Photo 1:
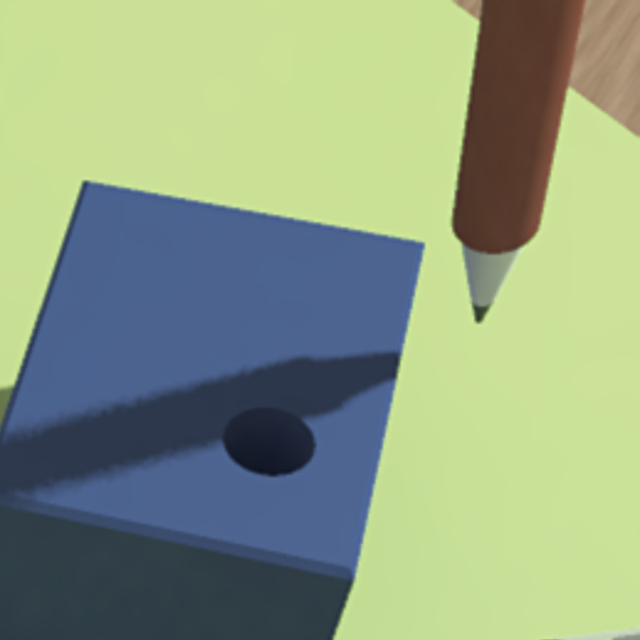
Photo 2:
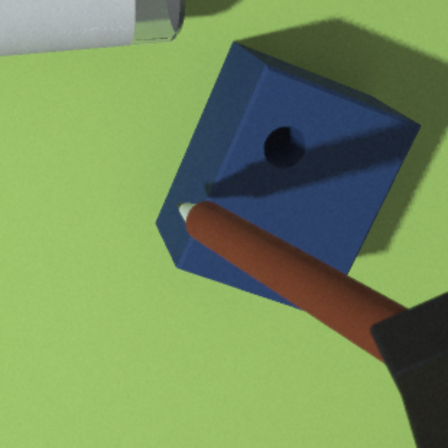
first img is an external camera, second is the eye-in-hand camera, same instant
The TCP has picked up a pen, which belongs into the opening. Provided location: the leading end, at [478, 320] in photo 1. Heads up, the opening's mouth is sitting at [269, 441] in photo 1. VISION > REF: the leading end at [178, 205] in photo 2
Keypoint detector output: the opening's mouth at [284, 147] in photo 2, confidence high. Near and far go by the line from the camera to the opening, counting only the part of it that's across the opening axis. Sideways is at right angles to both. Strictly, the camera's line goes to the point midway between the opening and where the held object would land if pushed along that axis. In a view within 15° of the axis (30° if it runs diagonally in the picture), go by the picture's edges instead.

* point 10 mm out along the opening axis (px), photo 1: [283, 387]
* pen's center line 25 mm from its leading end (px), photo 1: [501, 188]
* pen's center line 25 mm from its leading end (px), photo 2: [213, 226]
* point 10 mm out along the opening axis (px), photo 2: [294, 156]
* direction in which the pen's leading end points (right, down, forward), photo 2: [-0.29, -0.24, 0.93]
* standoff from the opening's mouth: 0.0043 m
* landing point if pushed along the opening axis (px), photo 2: [176, 200]
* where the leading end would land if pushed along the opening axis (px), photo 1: [470, 343]
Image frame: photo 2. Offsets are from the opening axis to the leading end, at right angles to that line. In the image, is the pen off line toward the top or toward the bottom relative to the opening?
Toward the bottom
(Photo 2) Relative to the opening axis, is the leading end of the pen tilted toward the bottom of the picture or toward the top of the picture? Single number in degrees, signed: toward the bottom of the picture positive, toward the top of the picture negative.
+5
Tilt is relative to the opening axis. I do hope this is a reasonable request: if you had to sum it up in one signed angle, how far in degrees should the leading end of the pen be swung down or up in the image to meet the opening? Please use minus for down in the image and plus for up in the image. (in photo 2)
+5°
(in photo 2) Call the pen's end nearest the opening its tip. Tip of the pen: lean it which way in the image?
Right
